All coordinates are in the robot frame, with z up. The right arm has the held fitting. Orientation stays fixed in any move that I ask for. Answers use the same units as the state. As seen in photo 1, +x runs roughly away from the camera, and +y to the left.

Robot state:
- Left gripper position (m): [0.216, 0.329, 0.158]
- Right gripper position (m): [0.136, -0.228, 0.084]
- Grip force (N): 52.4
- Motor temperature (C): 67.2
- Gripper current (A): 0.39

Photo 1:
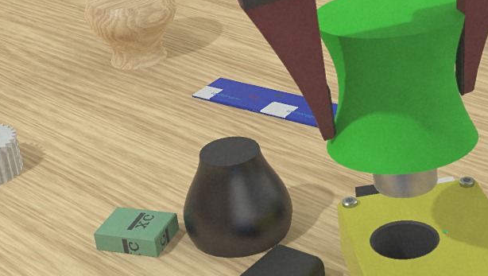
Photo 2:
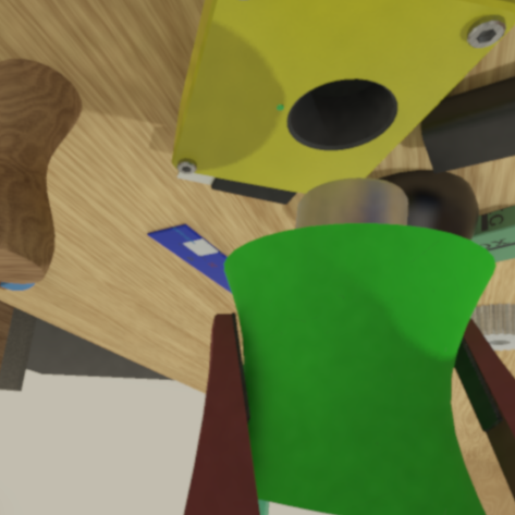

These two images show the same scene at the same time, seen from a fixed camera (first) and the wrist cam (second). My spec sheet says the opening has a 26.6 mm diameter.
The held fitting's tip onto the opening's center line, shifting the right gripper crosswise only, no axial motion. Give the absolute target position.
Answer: [0.144, -0.226, 0.084]
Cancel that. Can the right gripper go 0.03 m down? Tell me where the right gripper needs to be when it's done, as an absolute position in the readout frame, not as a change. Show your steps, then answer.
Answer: Now at [0.136, -0.228, 0.084]
Move by [0.000, 0.000, -0.030]
x: 0.136 + 0.000 = 0.136
y: -0.228 + 0.000 = -0.228
z: 0.084 - 0.030 = 0.054
=> [0.136, -0.228, 0.054]
